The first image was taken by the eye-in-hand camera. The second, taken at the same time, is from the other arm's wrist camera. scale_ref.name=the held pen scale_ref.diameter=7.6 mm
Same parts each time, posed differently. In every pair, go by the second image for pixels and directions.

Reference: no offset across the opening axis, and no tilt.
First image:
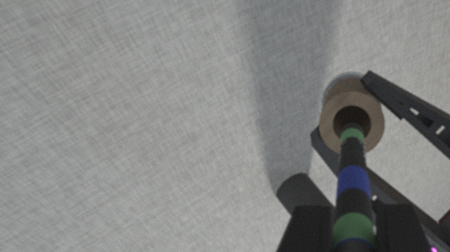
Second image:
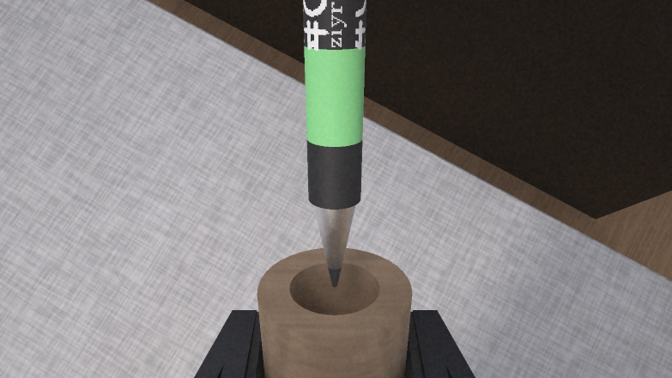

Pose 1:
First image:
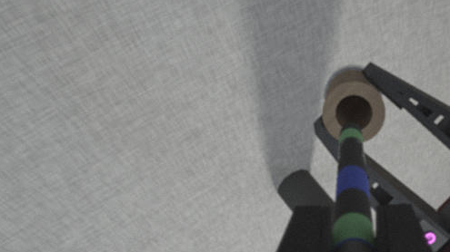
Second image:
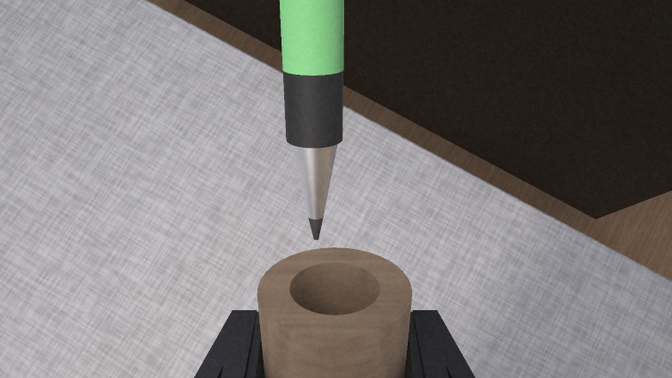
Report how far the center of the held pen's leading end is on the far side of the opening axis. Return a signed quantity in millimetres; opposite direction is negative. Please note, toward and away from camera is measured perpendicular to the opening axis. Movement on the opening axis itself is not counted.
-0.7
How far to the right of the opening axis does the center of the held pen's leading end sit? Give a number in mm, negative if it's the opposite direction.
-2.8
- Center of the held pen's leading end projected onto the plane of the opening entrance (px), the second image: (317, 289)
